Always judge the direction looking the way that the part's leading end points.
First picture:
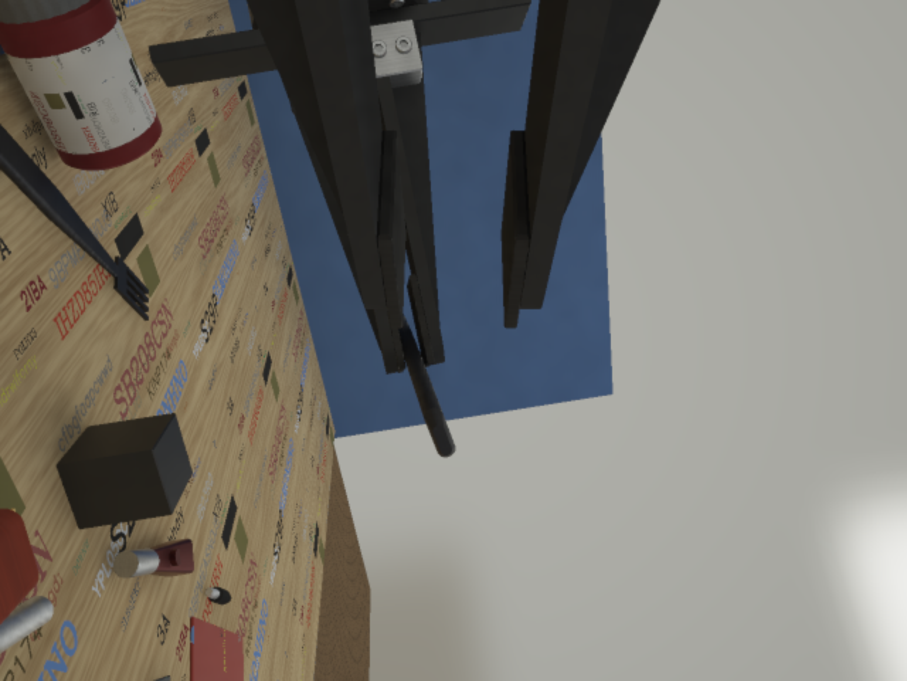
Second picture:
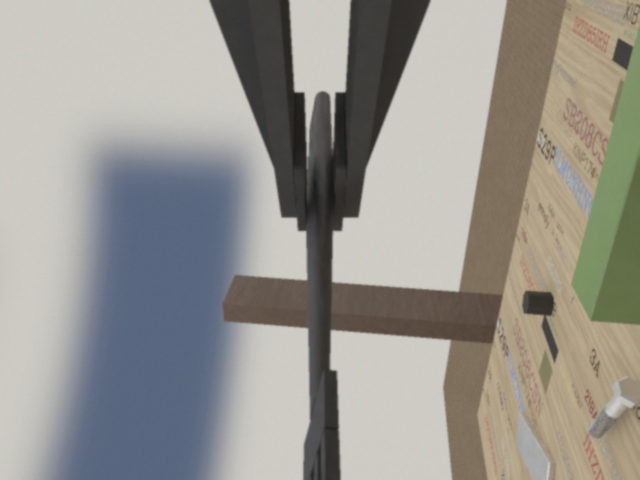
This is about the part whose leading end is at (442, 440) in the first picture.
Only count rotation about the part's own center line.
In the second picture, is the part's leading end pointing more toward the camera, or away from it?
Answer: away

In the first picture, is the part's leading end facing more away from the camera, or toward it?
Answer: toward

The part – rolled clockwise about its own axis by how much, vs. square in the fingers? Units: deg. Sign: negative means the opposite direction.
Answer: 10
